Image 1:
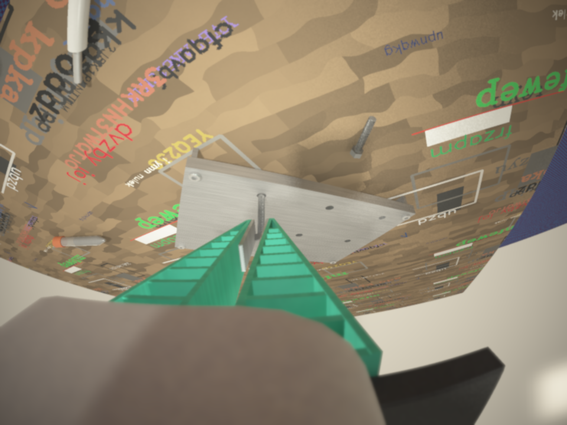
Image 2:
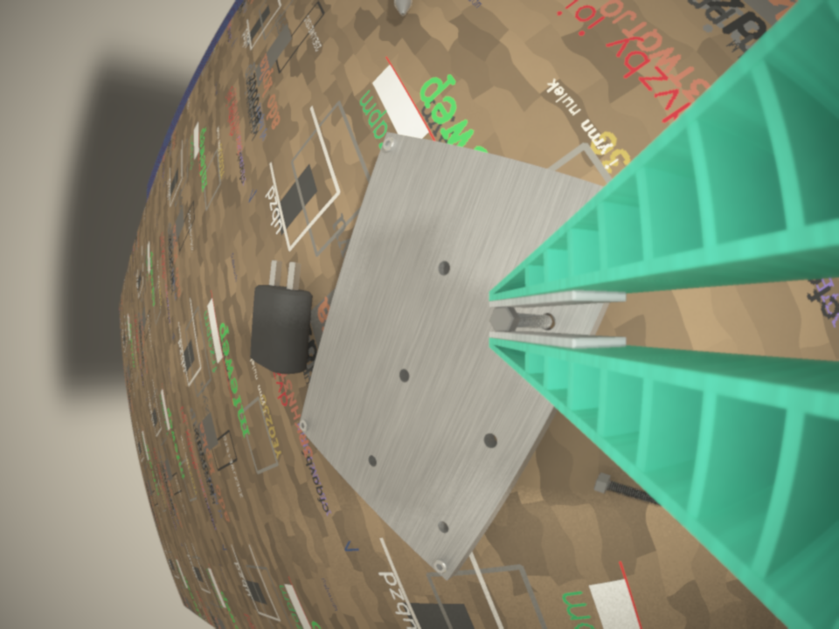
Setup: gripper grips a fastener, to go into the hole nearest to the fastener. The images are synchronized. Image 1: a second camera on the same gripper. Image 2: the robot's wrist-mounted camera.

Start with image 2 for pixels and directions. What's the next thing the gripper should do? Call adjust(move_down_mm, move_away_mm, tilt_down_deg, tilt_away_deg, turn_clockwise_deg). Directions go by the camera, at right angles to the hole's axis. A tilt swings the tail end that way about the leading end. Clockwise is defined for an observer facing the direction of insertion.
adjust(0.0, -0.3, 2, -2, 0)
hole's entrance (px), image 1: [261, 195]
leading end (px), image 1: [261, 196]
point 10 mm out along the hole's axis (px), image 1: [261, 211]
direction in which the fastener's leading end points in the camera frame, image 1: [-0.03, -0.90, 0.44]
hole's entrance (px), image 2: [547, 321]
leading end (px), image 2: [546, 321]
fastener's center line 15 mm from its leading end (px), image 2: [523, 320]
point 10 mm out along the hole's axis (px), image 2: [534, 321]
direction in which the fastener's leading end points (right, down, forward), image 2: [0.67, 0.03, 0.74]
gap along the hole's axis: 0.2 mm
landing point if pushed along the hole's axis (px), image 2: [546, 321]
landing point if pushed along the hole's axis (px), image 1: [261, 195]
